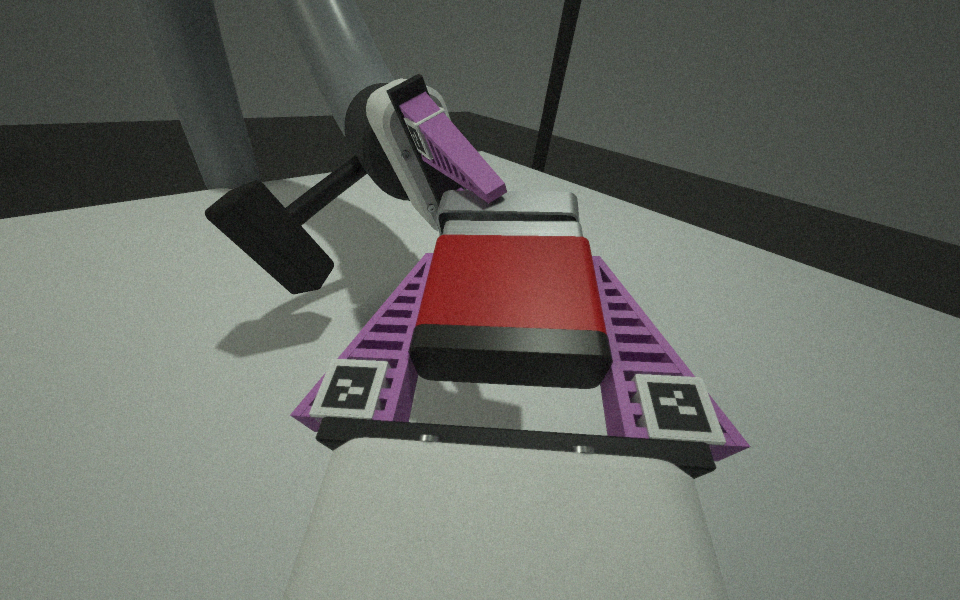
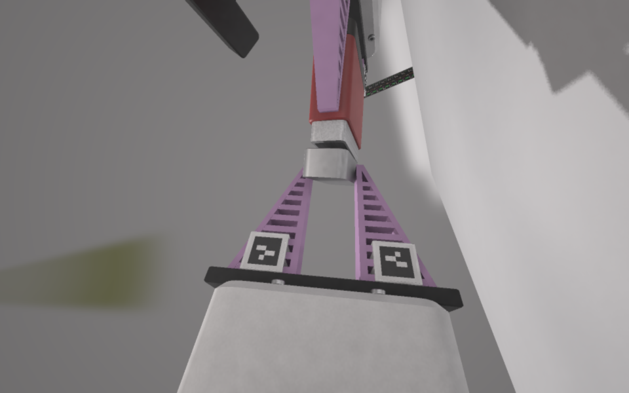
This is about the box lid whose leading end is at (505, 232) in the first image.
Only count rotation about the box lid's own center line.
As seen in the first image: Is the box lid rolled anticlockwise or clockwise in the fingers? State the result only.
Clockwise
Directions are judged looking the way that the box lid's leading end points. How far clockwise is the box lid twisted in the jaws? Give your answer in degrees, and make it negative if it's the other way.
-13
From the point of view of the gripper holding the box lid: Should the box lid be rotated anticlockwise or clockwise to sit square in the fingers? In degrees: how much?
13° clockwise
